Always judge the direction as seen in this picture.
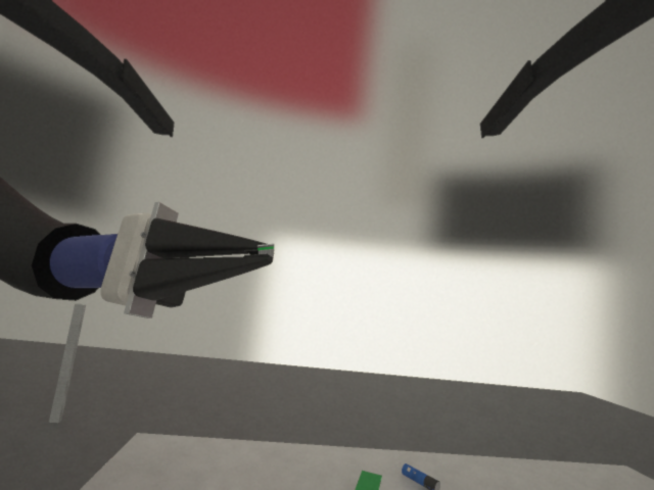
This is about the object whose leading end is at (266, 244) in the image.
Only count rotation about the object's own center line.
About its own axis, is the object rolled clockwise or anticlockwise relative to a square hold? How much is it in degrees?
15° anticlockwise
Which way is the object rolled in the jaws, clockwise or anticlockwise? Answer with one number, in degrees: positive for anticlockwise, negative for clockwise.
15
